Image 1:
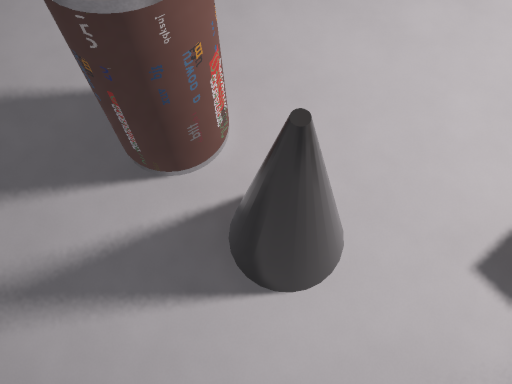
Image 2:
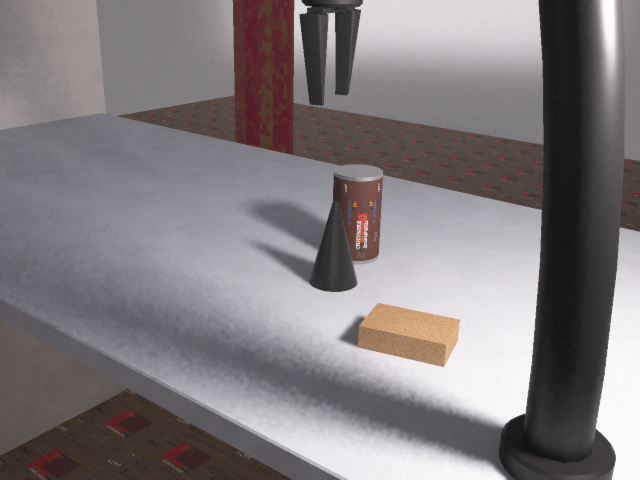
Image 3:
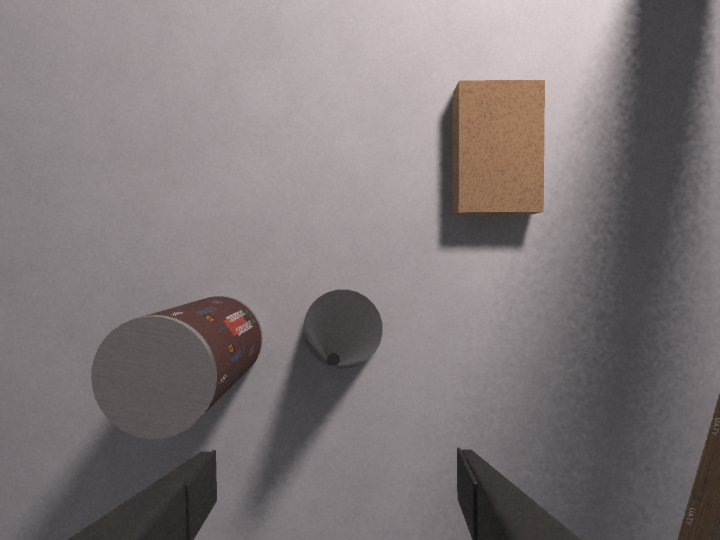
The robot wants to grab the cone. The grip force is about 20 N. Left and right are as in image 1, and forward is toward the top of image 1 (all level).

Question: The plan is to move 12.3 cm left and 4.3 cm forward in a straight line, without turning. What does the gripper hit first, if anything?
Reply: Nothing
